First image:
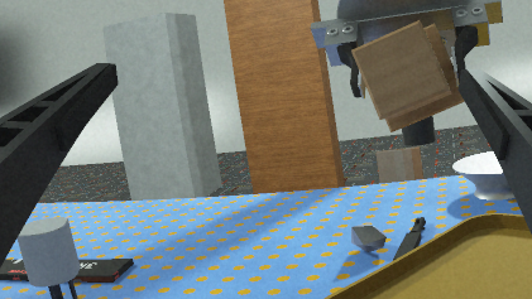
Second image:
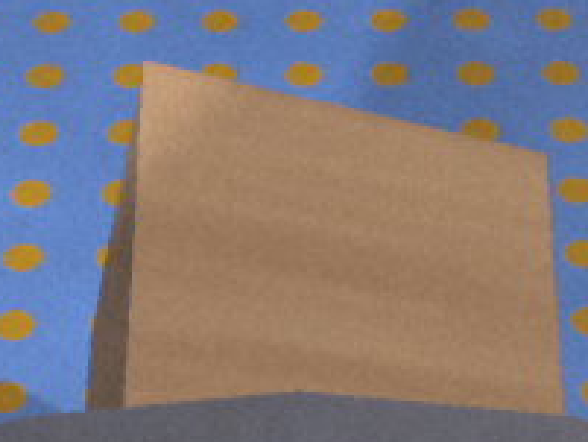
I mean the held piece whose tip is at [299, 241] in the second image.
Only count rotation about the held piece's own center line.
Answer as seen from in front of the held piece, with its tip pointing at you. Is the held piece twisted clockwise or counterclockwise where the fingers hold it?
Counterclockwise
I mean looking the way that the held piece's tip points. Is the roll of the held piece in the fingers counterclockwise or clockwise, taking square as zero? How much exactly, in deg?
16° clockwise
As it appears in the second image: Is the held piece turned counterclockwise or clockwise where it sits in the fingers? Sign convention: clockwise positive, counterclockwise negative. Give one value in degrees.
16
